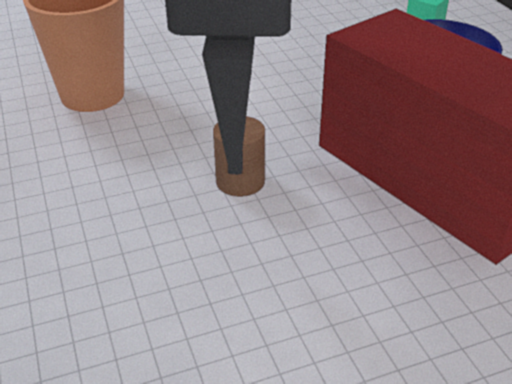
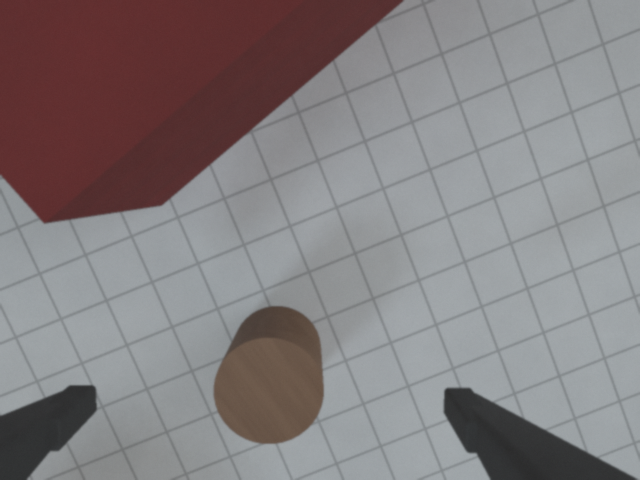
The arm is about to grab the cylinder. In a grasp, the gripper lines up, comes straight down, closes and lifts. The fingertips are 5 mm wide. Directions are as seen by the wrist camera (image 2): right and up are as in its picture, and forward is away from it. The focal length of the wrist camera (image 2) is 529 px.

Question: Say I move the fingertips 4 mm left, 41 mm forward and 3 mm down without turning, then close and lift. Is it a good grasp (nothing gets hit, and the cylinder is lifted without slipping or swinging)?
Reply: Yes.

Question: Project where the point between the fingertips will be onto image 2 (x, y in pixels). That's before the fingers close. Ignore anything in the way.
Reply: (271, 373)

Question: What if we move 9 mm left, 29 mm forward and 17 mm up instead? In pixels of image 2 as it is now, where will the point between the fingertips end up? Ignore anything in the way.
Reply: (253, 322)

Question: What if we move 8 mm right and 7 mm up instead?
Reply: (299, 373)

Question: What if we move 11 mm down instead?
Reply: (271, 439)

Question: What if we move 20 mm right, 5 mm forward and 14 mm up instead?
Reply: (342, 344)

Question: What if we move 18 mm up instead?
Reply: (271, 334)

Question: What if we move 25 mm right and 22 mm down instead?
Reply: (358, 478)
